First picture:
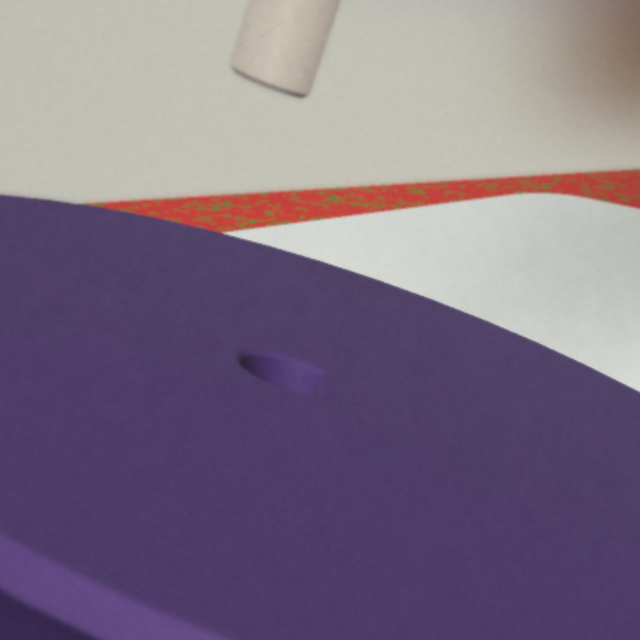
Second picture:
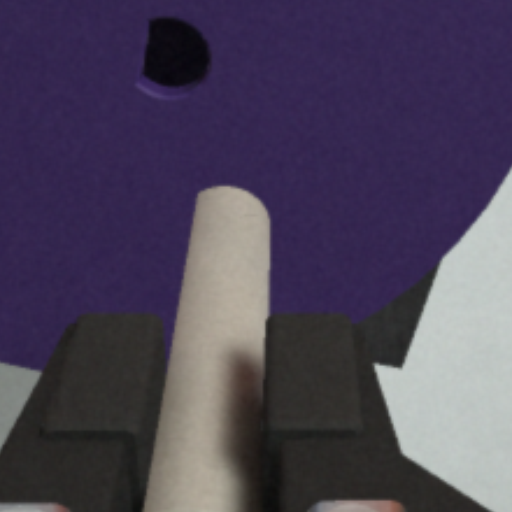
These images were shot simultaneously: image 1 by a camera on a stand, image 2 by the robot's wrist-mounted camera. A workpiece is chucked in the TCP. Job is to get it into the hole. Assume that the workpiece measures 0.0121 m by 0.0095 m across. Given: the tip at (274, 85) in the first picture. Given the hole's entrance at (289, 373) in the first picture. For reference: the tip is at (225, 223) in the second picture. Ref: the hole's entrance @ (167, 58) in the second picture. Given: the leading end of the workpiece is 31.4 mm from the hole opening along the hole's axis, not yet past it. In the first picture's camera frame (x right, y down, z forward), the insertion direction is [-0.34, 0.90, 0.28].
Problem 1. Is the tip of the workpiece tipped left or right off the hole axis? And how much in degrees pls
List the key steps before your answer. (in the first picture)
Tip at (274, 85)
10 mm back along its center line: (300, 5)
If it were straight, that would be at (300, 5)
The difference has a component of 0.0 px left
At about 8.42 px/mm, that's 0.0 / 8.42 = 0.0 mm
Its rear end leans asin(0.0 / 10) = 0° that way
=> 0 degrees

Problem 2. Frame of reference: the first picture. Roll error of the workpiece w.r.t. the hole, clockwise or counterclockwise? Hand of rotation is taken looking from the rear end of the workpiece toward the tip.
Counterclockwise

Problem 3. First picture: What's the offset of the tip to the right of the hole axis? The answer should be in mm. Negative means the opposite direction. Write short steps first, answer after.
Tip at (274, 85), hole at (289, 373)
Gap along the axis ≈ 31.4 mm
Pushed straight in, it lands at (198, 320)
Its miss has a component of 103.6 px left
Scale that way ≈ 8.06 px/mm
Offset = 103.6 / 8.06 = 12.9 mm
=> -12.9

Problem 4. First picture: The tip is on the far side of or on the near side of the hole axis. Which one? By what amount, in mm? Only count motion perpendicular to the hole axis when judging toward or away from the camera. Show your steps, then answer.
The first picture: tip at (274, 85), hole at (289, 373)
The second picture: tip at (225, 223), hole at (167, 58)
Let g be the gap along the axis, d the offset away from the first picture's camera, and s the offset to the right in the first picture
s ≈ -12.9 mm
In the first picture it looks 32.7 mm out along the axis: 0.96 g + 0.28 d + 0.01 s = 32.7
In the second picture it looks 18.4 mm out along the axis: 0.35 g + 0.93 d + 0.12 s = 18.4
Solving: g = 31.4 mm, d = 9.6 mm
=> 9.6 mm to the far side

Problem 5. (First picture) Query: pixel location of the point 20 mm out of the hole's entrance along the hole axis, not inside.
(342, 221)

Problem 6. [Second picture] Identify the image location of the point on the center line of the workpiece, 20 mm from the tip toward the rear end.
(216, 308)

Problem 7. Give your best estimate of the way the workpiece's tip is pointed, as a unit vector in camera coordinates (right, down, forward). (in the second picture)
[-0.03, -0.48, 0.88]

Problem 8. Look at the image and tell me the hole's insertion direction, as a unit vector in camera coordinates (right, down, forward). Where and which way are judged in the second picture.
[-0.03, -0.48, 0.88]

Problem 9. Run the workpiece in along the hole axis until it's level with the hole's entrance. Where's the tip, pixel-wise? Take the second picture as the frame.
(235, 129)
